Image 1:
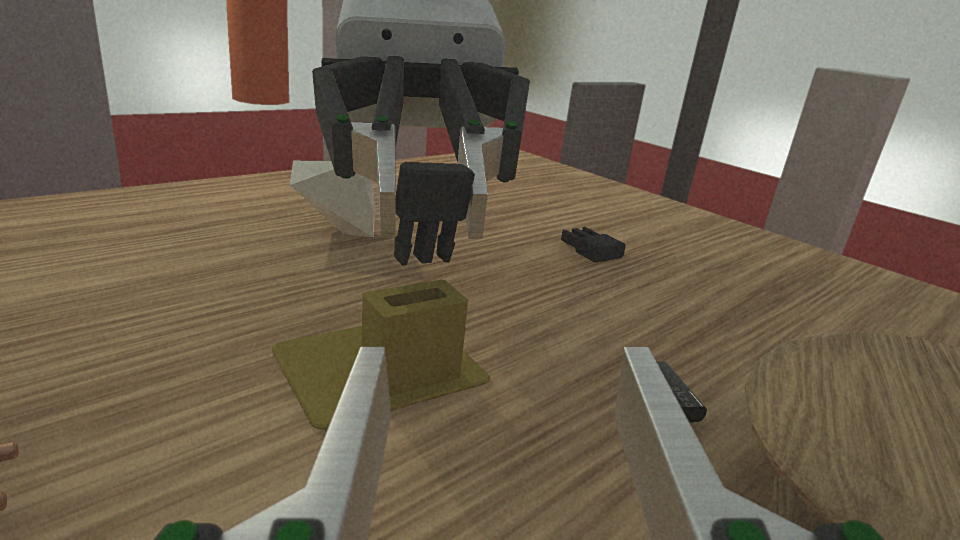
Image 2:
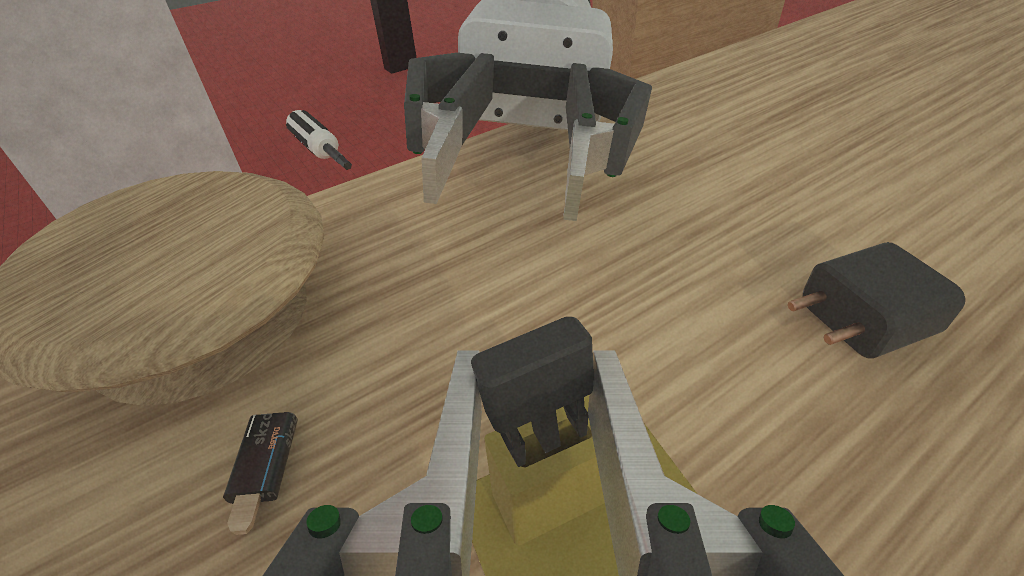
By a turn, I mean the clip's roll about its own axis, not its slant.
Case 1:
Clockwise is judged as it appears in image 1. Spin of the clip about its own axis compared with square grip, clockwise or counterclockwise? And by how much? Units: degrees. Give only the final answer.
24° counterclockwise
